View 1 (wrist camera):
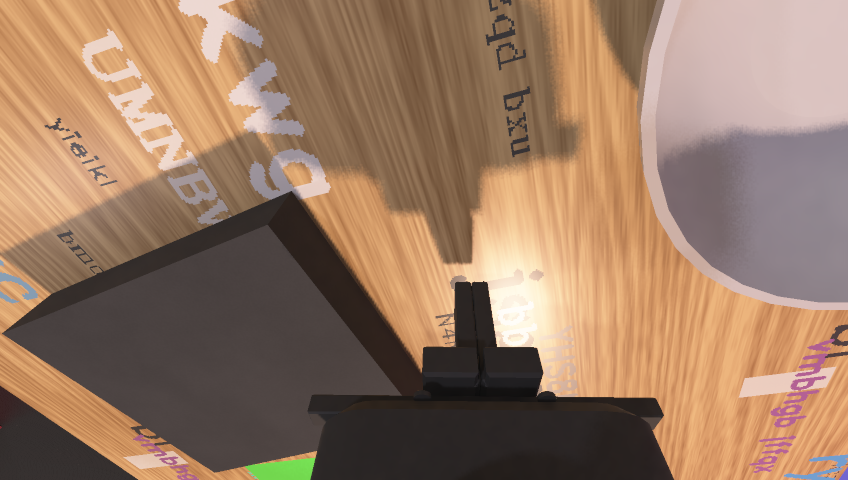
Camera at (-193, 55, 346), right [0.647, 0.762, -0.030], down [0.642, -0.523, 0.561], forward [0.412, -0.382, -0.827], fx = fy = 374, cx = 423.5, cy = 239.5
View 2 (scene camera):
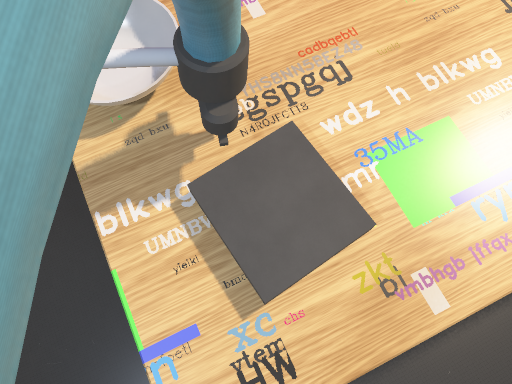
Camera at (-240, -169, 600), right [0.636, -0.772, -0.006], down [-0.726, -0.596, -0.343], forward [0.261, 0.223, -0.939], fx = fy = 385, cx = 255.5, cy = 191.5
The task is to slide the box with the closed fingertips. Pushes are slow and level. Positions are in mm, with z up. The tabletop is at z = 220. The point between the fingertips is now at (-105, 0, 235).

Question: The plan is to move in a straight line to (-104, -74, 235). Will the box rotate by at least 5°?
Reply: Yes.
